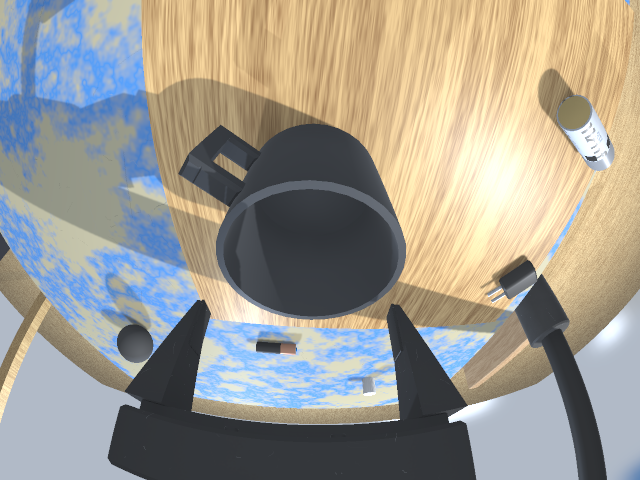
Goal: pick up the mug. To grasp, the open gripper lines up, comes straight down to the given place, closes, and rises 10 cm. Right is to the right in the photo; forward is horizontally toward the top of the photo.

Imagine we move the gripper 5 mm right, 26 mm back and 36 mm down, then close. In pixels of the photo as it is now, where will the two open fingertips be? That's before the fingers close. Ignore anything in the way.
(240, 286) and (378, 287)

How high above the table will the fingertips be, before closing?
47 mm

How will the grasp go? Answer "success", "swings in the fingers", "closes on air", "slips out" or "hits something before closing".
slips out

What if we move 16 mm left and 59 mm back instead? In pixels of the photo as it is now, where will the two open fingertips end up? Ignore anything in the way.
(214, 353) and (346, 359)

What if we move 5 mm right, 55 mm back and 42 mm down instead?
(250, 304) and (371, 305)

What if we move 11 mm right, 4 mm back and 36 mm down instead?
(243, 263) and (395, 264)

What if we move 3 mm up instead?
(206, 311) and (389, 315)
